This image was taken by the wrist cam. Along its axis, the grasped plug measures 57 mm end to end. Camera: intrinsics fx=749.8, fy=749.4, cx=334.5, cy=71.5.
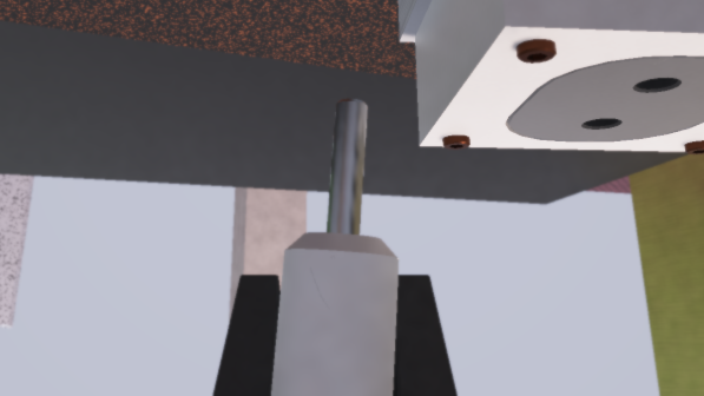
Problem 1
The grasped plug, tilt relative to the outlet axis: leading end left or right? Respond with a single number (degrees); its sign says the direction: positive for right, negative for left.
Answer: 5
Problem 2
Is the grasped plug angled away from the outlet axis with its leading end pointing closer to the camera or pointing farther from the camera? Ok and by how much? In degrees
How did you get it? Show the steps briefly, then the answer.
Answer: If it were straight, the grasped plug would be seen about 73° from end-on
It's seen about 76° from end-on
Its tail end leans 76 - 73 = 3° farther from the camera, so its leading end points closer to the camera
Answer: 3° closer
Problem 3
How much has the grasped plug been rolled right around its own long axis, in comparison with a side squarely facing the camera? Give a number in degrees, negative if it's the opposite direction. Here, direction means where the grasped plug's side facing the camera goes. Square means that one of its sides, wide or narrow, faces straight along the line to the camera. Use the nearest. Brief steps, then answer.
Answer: Across its leading end, its midline runs from (336, 118) to (364, 120)
Square to the camera, that would run from (336, 118) to (364, 120)
So it's rolled about 0°
Answer: 0
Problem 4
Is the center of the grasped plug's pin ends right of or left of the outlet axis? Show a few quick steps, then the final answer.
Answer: Leading end at (350, 119), outlet at (627, 106)
Gap along the axis ≈ 2.8 mm
Pushed straight in, it lands at (350, 101)
Its miss has a component of 275.4 px left
Scale that way ≈ 6.71 px/mm
Offset = 275.4 / 6.71 = 41.0 mm
Answer: left
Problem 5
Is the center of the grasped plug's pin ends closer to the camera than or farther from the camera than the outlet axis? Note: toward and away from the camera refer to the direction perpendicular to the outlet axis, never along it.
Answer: closer
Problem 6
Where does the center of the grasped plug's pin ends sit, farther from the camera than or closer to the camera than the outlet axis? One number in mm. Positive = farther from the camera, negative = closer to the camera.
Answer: -11.2
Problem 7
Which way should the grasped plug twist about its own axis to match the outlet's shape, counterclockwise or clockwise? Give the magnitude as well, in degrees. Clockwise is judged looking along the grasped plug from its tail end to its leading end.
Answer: 5° clockwise
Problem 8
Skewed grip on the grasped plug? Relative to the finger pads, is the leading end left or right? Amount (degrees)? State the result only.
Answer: 4° right
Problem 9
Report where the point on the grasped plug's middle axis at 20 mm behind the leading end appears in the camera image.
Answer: (341, 256)
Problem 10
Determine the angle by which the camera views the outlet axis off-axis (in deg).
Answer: 73
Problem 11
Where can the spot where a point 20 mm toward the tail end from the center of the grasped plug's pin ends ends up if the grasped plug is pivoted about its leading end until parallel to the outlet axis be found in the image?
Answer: (351, 255)
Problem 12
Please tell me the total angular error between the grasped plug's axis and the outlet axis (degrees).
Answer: 5
